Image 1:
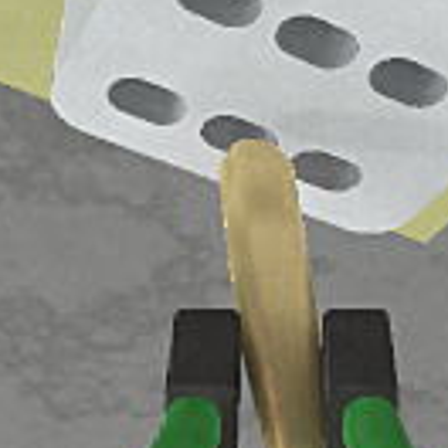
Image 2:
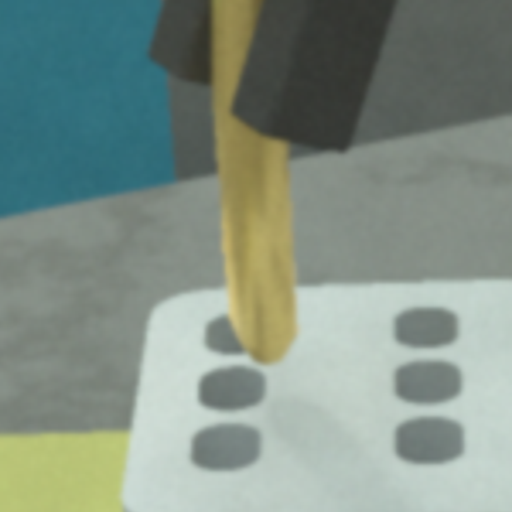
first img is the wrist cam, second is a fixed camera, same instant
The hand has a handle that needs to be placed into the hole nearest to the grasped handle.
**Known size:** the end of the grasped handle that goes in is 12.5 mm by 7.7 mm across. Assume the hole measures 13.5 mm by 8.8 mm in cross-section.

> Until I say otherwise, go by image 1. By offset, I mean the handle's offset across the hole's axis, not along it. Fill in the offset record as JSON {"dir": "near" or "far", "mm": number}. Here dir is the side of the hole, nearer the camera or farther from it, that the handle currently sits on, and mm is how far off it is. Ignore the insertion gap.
{"dir": "near", "mm": 4.0}
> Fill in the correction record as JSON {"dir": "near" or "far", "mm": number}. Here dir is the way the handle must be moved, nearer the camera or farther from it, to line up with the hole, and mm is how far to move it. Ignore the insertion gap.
{"dir": "far", "mm": 4.0}
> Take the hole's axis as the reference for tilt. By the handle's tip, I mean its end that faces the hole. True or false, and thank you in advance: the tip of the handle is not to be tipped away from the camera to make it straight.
False
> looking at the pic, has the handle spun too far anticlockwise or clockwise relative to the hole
anticlockwise
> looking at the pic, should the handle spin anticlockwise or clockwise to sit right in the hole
clockwise
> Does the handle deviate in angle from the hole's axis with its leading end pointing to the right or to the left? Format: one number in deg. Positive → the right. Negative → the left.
-8.8
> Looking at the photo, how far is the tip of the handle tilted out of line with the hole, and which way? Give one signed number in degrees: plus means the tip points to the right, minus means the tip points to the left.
-8.8°
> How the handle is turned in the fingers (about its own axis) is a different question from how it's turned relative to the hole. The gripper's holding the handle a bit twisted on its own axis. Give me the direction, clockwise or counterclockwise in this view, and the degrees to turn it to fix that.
Counterclockwise, 15.1°
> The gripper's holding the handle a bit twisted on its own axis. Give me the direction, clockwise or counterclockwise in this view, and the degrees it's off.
Clockwise, 15.1°
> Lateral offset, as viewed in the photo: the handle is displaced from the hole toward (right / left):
Right
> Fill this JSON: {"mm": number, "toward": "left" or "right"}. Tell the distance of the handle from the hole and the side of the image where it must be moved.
{"mm": 2.4, "toward": "left"}
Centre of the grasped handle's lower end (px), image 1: [253, 148]
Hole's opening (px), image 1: [239, 138]
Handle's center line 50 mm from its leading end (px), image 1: [293, 429]
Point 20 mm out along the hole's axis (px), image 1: [234, 233]
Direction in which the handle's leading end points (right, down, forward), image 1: [-0.13, -0.88, 0.46]
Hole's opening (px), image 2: [231, 388]
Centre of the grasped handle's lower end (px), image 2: [265, 348]
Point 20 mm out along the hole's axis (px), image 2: [221, 243]
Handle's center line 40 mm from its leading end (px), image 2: [246, 68]
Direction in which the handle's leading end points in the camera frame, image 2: [0.03, 0.74, 0.68]
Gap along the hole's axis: 5.6 mm
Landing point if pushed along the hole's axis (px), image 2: [267, 388]
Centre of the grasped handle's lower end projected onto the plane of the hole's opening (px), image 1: [254, 122]
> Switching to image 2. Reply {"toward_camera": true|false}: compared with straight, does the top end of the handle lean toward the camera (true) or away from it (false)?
{"toward_camera": true}
